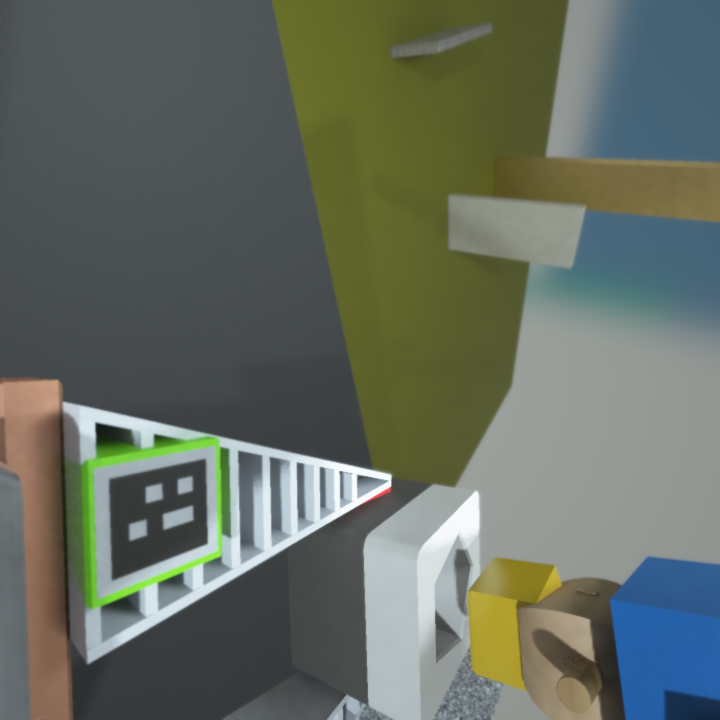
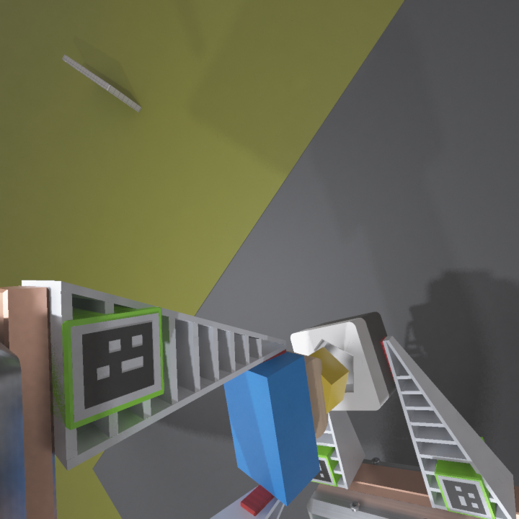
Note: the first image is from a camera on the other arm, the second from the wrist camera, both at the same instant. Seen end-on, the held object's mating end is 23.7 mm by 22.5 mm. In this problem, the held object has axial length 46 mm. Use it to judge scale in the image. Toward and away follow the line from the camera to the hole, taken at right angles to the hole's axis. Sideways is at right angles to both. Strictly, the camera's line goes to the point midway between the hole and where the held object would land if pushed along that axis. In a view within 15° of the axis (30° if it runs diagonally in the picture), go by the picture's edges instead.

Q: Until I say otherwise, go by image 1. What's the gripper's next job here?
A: Swing the held object's rear end 4° down in the image and 10° away from the camera, pivoting on its leading end. Twist it 15° counterclockwise, as seen from its rear end. Shift the held object 2 mm up in the image and 2 mm towards the camera. Then push it straight in.
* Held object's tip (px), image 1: [488, 617]
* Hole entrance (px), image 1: [454, 594]
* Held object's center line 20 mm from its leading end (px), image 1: [590, 641]
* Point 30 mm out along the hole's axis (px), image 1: [607, 642]
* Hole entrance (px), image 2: [330, 368]
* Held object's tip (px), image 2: [327, 372]
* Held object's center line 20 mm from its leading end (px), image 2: [299, 392]
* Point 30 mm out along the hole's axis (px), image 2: [295, 389]
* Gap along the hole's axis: 8 mm
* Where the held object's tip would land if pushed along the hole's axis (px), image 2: [335, 367]
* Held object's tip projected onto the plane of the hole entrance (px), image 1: [455, 606]
